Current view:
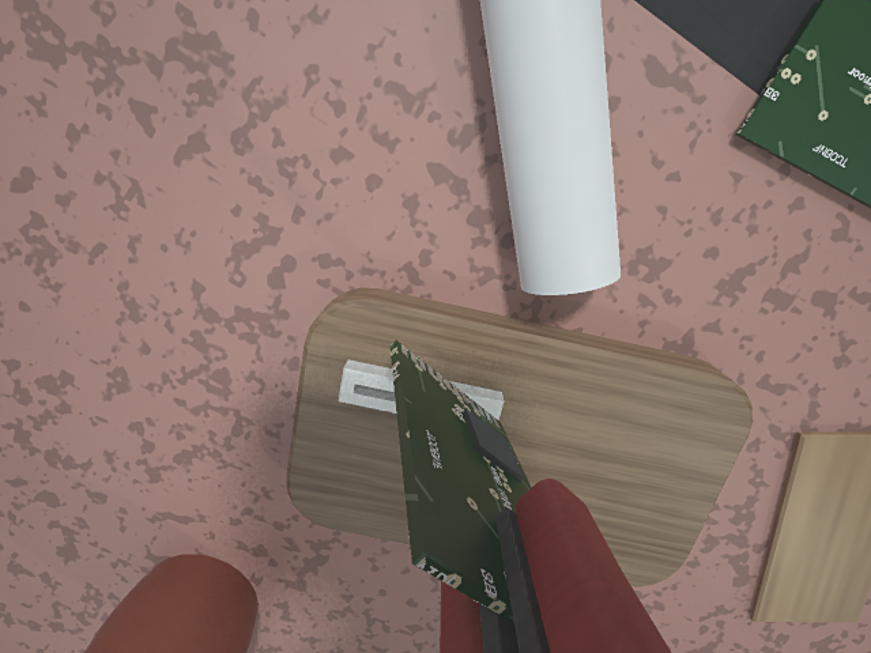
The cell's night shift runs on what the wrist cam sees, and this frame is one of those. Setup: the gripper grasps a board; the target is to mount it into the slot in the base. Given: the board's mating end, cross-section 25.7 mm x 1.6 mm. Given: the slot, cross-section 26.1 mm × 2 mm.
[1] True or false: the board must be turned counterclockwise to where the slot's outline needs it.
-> True
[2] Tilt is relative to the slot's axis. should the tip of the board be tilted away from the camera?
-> yes
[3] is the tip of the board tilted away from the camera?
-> no
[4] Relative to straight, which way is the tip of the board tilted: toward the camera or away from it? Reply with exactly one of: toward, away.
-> toward
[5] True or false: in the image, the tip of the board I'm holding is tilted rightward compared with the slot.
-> False
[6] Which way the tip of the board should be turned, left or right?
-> It should be turned to the right.
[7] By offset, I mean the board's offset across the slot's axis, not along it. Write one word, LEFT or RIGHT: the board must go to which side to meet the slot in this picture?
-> LEFT
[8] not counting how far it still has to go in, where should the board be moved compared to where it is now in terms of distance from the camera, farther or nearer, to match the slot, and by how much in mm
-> farther, 6.6 mm
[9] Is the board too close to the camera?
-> Yes.
